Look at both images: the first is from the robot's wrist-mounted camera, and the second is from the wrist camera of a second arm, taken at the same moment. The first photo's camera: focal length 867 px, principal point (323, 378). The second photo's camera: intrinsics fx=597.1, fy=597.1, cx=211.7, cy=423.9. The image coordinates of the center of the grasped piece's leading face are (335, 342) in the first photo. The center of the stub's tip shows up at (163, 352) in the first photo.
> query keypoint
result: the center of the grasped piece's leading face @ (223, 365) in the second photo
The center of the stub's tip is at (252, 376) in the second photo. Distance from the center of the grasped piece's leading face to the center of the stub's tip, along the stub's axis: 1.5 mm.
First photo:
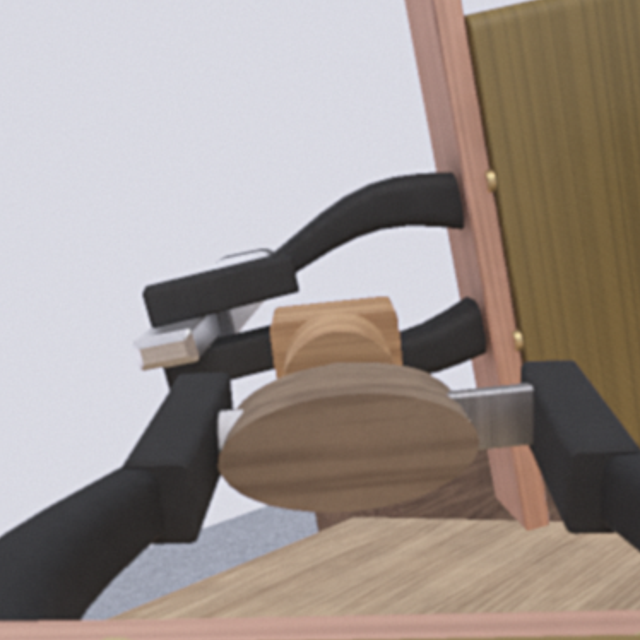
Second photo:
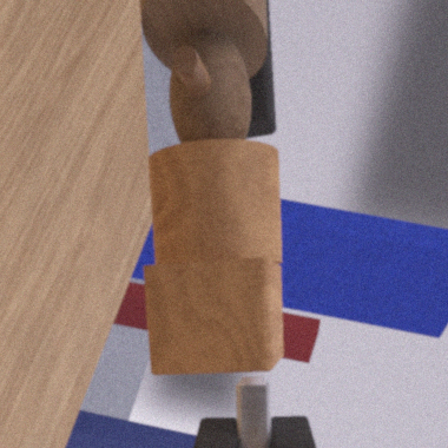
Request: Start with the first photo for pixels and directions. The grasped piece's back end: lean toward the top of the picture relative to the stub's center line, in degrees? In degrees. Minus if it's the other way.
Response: 0

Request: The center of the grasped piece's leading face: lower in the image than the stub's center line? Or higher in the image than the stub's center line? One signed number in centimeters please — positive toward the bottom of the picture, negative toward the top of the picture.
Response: -0.34

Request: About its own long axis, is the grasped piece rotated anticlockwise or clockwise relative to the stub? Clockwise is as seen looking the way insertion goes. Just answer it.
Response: Clockwise

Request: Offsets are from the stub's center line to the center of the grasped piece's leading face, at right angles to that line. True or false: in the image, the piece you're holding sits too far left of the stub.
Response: False

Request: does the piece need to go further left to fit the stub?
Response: yes

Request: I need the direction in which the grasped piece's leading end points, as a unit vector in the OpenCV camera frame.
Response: [-0.01, -0.28, 0.96]

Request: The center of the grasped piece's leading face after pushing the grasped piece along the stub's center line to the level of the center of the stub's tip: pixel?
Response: (336, 340)

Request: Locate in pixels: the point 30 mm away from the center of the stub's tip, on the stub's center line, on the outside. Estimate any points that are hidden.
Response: (110, 400)

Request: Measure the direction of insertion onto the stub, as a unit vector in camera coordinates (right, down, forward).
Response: [0.11, -0.29, 0.95]

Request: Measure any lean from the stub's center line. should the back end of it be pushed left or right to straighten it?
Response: left

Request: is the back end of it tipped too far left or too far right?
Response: right

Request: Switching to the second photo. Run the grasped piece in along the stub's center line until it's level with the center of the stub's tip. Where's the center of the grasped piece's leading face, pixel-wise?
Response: (223, 375)

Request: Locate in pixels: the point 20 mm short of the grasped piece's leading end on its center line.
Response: (216, 222)

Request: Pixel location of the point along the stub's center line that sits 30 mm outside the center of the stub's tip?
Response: (249, 225)

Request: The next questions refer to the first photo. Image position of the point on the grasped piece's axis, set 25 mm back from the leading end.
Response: (340, 380)

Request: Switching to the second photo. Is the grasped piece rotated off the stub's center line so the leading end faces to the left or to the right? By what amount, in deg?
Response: 1° right

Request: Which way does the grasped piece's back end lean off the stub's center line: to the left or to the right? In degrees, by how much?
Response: 1° left
